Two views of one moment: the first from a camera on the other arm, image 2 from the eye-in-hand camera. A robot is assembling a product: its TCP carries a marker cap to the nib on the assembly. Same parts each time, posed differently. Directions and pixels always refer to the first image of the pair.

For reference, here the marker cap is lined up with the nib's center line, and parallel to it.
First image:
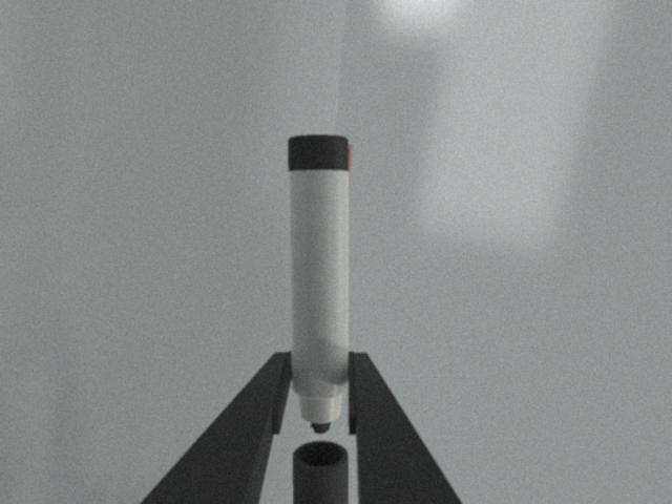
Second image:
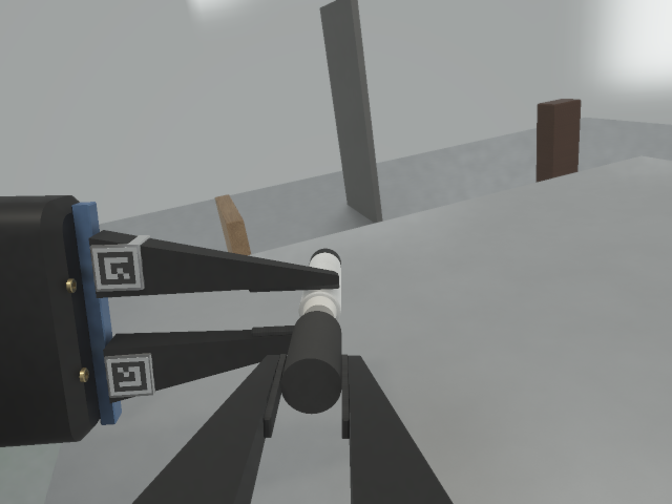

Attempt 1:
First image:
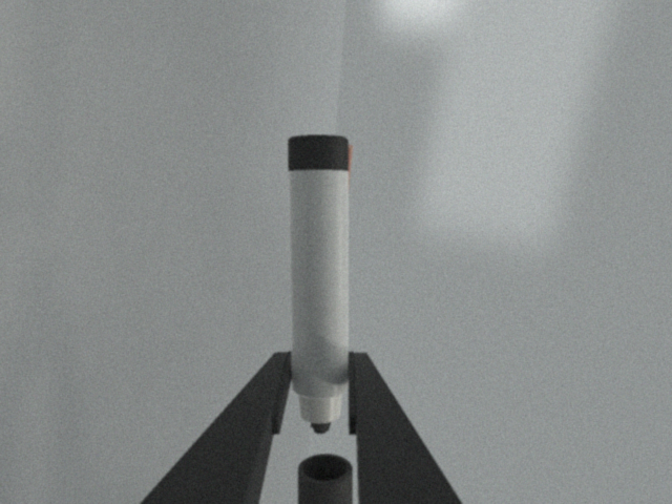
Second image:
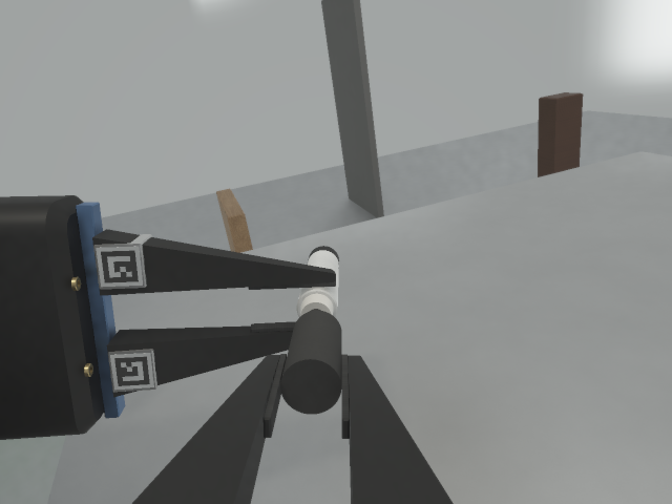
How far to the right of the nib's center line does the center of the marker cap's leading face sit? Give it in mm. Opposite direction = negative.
1
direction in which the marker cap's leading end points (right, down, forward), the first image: [0.00, -0.99, -0.12]

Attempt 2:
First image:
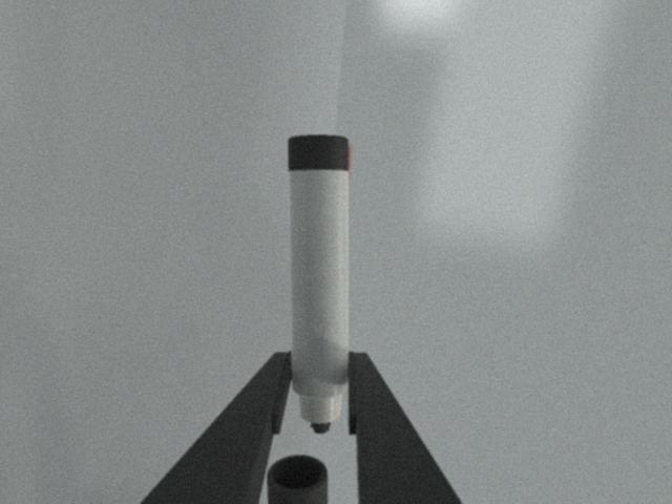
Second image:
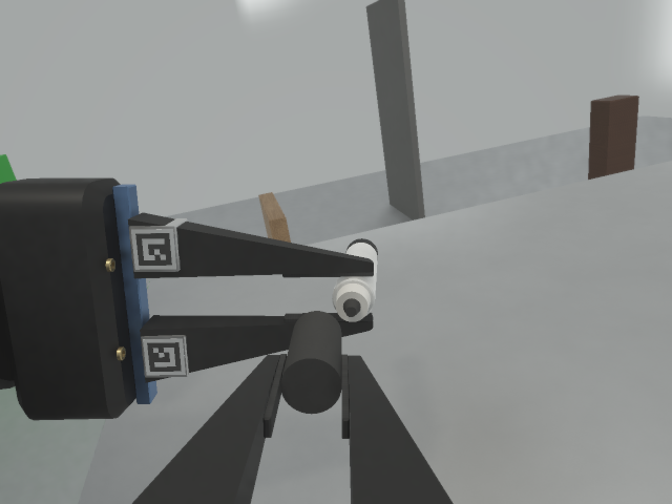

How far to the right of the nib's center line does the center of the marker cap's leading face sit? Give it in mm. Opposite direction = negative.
-7
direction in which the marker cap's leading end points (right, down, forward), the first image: [-0.01, -0.98, -0.20]

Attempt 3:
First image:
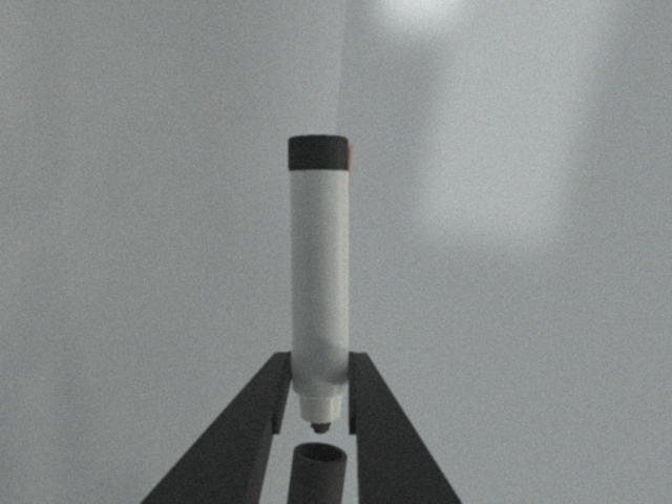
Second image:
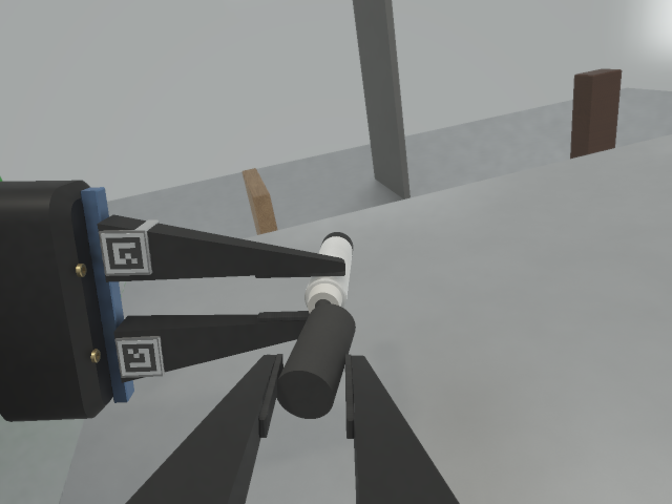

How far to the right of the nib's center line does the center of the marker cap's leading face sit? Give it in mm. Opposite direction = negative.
0
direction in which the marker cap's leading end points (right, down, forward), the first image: [0.13, -0.99, 0.02]
